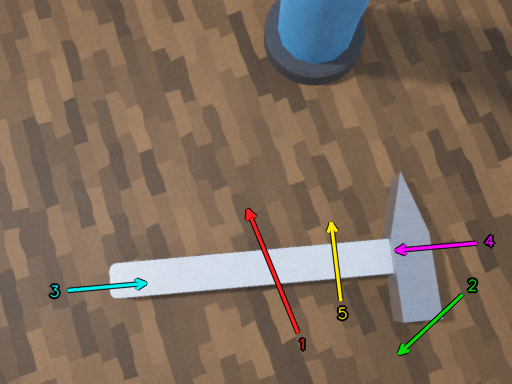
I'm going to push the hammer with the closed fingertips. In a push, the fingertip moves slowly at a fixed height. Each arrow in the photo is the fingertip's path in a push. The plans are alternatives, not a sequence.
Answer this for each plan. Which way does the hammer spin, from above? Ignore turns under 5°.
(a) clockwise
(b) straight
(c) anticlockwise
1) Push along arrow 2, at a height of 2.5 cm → a
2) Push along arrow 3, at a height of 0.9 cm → b
